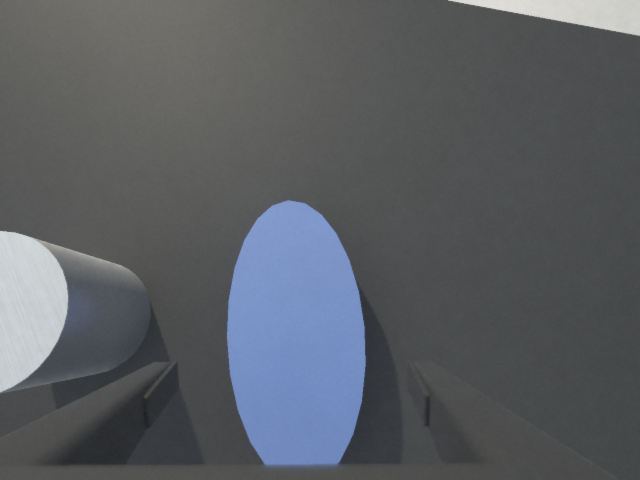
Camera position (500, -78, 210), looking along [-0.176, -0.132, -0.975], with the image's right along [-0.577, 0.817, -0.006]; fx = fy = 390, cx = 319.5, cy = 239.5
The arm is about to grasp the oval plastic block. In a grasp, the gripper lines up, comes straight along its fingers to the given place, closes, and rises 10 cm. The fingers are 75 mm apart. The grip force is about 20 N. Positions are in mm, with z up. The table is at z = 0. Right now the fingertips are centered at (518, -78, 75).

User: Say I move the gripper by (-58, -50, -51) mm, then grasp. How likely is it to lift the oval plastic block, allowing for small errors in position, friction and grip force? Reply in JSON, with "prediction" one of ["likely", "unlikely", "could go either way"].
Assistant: {"prediction": "unlikely"}

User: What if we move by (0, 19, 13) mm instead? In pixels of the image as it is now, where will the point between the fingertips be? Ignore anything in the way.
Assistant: (341, 418)

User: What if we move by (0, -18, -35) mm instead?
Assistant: (265, 339)
